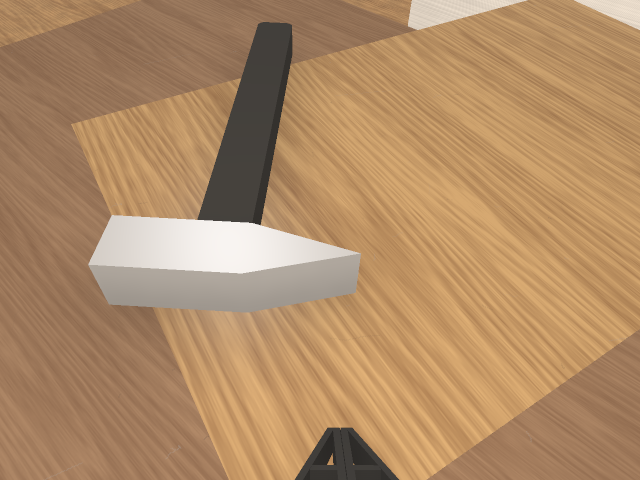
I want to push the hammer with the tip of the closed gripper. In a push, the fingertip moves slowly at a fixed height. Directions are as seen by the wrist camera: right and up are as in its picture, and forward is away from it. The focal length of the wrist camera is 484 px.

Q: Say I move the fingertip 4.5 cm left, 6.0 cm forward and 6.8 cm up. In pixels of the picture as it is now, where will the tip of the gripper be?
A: (228, 220)

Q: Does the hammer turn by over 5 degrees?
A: Yes.
